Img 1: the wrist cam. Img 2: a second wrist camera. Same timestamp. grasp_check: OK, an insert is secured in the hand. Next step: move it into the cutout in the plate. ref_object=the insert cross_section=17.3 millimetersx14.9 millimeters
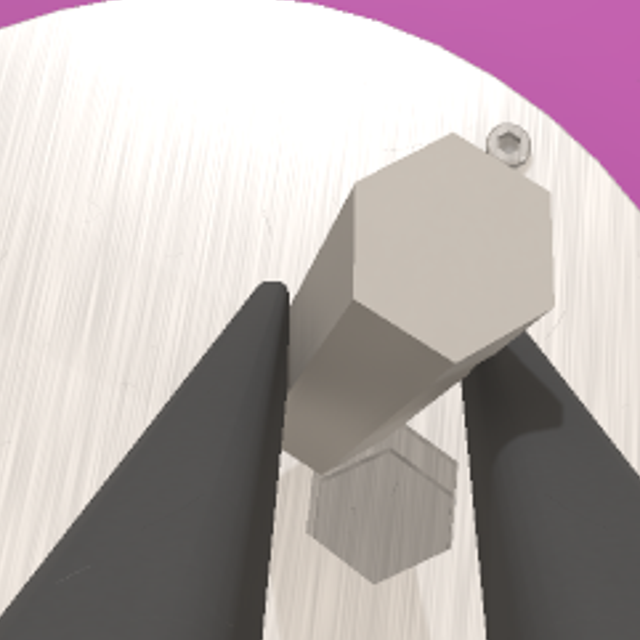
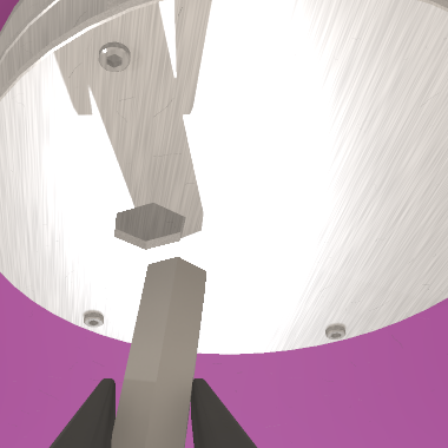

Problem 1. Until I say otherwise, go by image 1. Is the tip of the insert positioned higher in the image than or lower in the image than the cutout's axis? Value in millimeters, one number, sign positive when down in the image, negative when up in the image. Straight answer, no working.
-9.1
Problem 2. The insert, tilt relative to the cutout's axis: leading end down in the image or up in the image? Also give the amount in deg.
7° up
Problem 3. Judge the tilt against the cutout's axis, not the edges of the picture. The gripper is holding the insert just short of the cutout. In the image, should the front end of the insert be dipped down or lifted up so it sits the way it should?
down
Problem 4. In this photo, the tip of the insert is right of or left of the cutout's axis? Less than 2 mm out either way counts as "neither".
Left
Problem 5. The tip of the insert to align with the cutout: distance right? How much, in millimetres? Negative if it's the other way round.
+7.0
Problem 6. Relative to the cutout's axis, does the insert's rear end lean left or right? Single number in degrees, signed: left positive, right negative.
-9
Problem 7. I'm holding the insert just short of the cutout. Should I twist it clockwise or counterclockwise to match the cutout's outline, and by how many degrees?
Clockwise, 6 degrees.
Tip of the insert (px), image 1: (323, 398)
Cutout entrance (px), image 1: (382, 496)
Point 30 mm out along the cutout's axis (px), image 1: (384, 432)
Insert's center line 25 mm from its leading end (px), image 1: (352, 364)
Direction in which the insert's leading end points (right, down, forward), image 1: [-0.15, 0.40, 0.90]
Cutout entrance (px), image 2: (149, 227)
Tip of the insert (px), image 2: (176, 278)
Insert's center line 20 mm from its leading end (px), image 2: (165, 342)
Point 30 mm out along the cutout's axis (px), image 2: (148, 332)
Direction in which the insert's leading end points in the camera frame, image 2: [0.15, -0.70, 0.70]
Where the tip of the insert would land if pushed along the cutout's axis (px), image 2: (176, 248)
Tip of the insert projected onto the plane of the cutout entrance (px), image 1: (325, 420)
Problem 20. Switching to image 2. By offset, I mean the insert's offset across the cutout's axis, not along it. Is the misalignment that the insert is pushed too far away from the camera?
Yes
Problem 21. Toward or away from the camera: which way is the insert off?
Away from the camera
